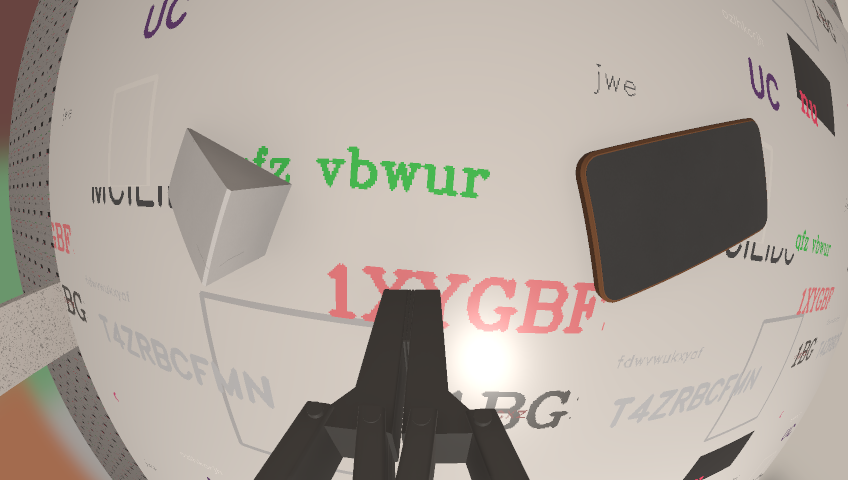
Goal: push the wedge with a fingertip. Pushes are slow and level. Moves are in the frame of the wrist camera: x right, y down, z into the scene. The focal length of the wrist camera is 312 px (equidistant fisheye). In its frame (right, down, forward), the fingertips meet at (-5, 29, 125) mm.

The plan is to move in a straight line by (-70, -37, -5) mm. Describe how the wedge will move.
It slides along with almost no turn.

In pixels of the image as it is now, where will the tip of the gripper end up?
(251, 221)
